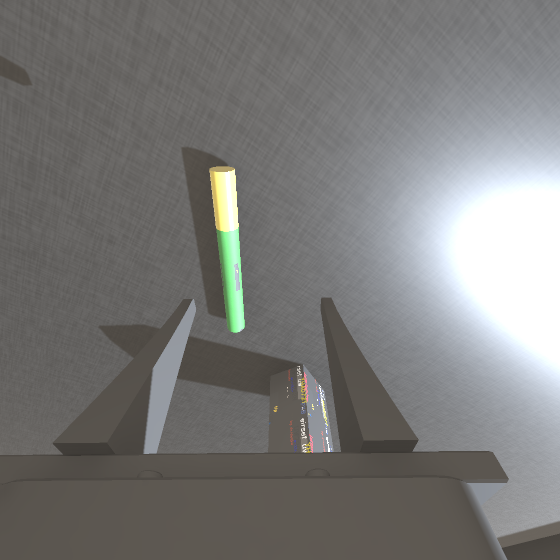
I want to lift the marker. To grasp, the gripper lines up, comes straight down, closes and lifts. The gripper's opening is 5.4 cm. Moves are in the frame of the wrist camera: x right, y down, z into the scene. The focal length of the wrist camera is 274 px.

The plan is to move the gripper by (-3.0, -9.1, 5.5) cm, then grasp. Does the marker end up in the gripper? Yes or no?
No

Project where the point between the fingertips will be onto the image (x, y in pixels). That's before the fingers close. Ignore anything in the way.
(217, 151)

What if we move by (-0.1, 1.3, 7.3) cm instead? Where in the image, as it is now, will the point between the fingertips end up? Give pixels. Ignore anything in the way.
(265, 312)

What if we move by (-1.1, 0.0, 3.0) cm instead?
(242, 298)

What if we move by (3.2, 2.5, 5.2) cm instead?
(316, 336)

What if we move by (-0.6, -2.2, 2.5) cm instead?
(250, 256)
